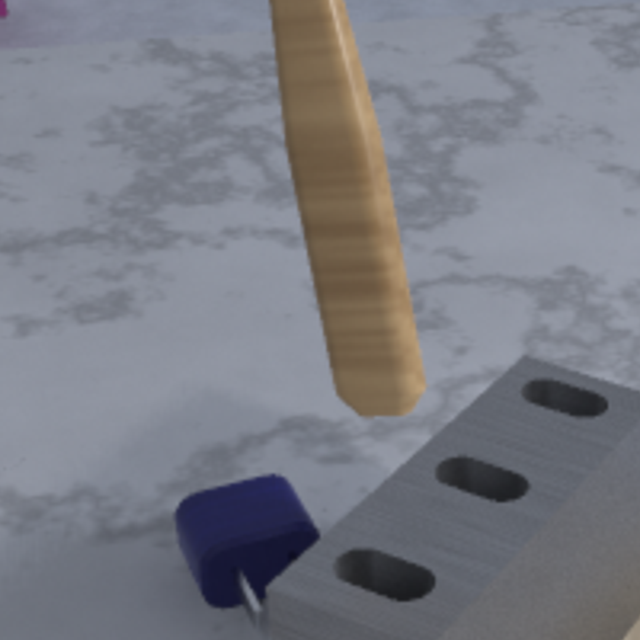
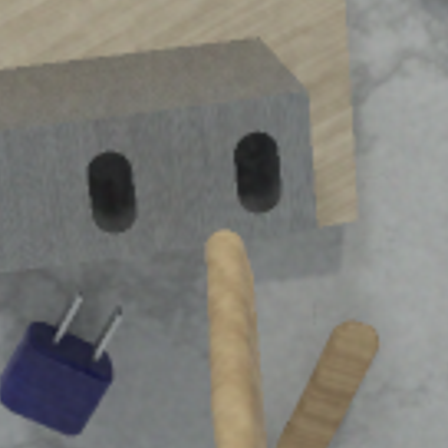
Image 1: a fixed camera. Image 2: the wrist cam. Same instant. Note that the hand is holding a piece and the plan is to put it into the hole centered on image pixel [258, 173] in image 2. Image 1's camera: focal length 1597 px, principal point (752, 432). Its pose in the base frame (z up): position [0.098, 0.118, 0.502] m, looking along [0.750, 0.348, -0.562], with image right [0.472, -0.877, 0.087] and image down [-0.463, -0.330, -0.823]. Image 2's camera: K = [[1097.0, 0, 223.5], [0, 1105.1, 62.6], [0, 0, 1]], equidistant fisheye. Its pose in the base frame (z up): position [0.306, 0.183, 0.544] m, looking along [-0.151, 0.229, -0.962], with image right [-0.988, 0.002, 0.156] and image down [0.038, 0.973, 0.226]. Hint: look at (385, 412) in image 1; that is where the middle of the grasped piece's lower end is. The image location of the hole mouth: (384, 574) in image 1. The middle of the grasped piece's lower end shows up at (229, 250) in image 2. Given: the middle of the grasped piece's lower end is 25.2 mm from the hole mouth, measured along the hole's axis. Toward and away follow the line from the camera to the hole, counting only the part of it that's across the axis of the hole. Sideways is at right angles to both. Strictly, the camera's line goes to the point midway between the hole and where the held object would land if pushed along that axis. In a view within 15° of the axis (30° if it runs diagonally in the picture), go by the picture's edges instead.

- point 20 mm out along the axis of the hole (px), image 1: (379, 480)
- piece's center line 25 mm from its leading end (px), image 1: (358, 269)
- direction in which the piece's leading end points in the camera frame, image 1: [0.10, 0.93, 0.35]
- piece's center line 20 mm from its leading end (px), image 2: (233, 318)
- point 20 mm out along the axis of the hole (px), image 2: (276, 205)
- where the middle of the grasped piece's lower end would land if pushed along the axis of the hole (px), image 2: (210, 205)
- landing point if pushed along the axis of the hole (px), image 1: (391, 529)

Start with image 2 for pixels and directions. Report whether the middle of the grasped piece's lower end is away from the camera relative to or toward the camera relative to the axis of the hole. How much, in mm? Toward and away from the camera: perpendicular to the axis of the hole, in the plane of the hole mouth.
away, 1.8 mm

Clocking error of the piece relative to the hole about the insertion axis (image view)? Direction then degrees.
CCW 10 deg

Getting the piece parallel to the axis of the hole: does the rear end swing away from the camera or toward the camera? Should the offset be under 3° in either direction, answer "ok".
toward

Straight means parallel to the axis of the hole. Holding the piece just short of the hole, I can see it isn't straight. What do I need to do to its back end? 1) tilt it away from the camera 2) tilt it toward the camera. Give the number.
2
